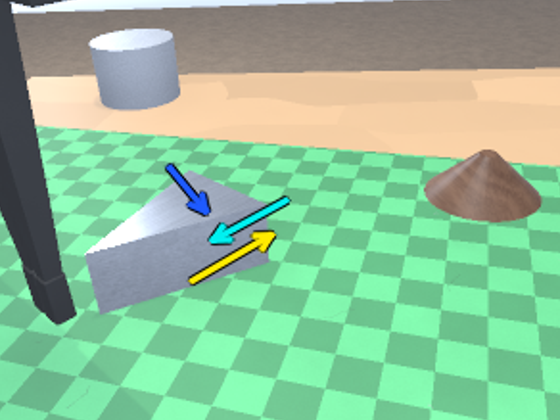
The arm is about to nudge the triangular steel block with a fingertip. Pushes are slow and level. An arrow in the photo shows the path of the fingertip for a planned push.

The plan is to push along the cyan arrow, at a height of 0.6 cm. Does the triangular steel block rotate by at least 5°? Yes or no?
No
